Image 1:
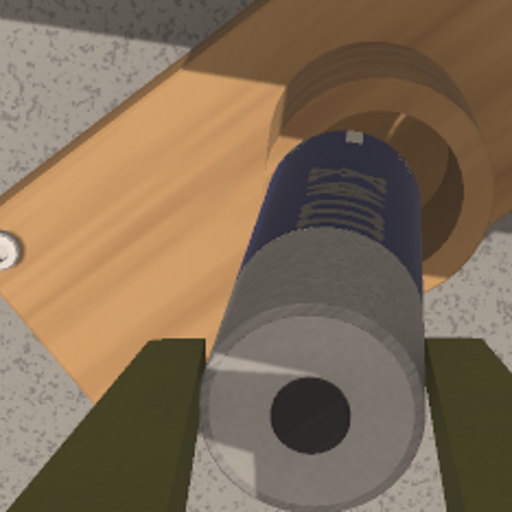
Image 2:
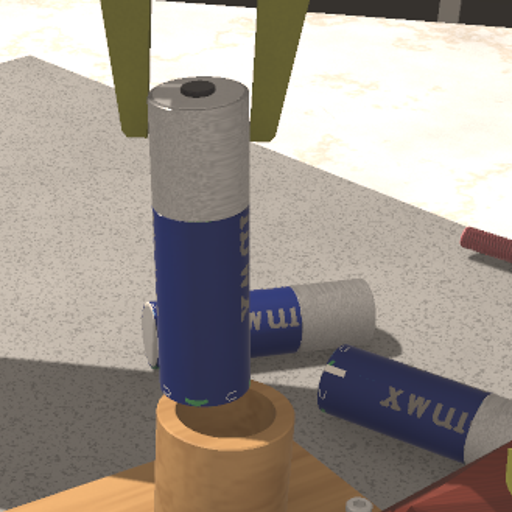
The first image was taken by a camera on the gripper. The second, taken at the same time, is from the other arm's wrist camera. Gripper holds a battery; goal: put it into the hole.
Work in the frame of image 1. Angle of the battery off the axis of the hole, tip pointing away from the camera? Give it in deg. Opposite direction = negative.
1
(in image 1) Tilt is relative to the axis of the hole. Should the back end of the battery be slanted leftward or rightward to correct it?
It should be slanted rightward.
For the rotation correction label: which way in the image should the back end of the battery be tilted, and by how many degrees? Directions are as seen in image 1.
Right, 3°
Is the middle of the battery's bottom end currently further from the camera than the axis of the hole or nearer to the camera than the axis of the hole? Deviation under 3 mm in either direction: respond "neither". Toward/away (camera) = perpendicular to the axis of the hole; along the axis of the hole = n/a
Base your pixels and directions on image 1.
neither
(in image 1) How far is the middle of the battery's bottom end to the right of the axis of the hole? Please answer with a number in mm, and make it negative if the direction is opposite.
-5
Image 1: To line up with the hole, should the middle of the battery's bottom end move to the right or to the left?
right
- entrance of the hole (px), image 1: (378,194)
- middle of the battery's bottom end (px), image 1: (343,206)
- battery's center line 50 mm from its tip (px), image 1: (322,336)
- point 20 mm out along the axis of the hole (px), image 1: (385,236)
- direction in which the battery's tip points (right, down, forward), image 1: [0.09, -0.35, 0.93]
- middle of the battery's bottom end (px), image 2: (205,384)
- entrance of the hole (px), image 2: (225,410)
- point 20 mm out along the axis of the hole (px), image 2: (229,336)
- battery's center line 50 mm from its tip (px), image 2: (200,183)
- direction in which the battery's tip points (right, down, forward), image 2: [0.07, 0.83, 0.55]
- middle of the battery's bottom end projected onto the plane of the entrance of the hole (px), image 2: (203,408)
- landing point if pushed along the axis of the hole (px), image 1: (342,192)
